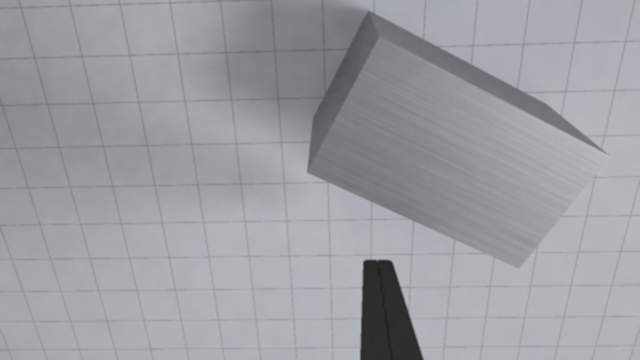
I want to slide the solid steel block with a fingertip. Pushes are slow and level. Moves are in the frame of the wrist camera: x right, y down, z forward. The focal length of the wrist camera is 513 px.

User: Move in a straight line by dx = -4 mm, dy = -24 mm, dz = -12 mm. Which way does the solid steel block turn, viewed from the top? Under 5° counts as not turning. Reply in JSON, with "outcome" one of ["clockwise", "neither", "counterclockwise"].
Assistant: {"outcome": "clockwise"}

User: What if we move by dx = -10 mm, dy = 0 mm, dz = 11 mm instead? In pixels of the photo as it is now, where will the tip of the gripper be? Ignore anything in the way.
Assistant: (330, 261)

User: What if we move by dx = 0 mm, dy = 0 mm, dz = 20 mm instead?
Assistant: (368, 256)

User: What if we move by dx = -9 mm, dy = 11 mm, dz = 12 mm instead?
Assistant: (338, 304)

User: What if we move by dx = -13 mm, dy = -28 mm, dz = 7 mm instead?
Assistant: (319, 150)
